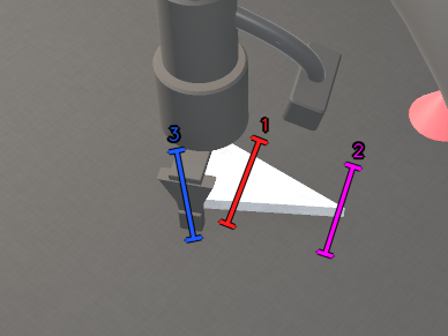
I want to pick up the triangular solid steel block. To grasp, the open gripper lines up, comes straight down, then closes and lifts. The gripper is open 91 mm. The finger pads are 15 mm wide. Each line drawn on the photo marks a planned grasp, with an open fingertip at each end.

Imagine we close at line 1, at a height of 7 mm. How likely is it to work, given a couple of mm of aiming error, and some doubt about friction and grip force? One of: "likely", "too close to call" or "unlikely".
likely
